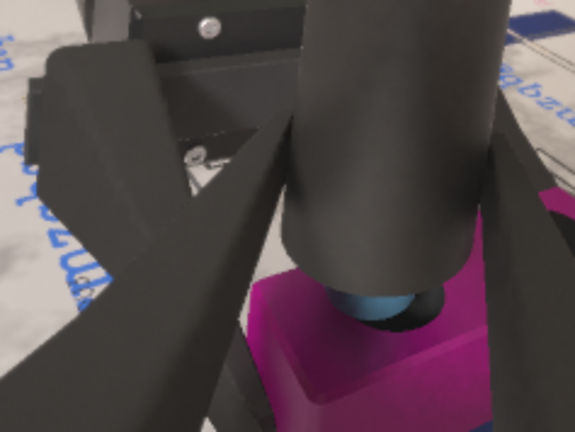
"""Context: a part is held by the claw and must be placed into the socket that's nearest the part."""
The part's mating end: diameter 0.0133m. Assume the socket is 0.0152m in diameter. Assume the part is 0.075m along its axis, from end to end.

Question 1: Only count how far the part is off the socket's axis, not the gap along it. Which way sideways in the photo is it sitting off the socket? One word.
left
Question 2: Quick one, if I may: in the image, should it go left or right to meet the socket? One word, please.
right
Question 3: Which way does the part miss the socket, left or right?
left
